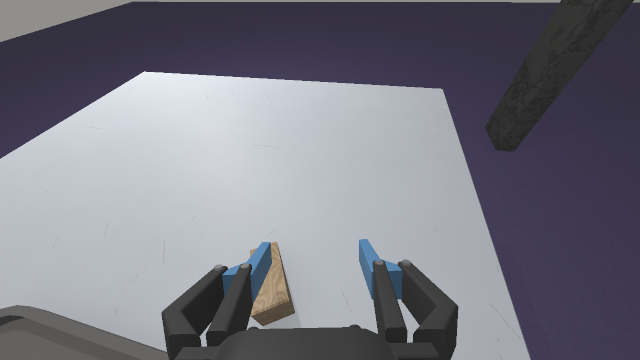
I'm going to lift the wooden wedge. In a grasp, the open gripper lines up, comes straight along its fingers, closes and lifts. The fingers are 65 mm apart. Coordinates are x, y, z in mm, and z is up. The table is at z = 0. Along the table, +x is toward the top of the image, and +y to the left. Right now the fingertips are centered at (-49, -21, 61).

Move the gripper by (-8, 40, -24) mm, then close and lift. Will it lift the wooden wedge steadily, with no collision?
No

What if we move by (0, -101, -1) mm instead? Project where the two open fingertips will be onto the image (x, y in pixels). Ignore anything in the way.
(408, 251) and (498, 248)

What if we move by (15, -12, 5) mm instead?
(288, 230) and (373, 228)
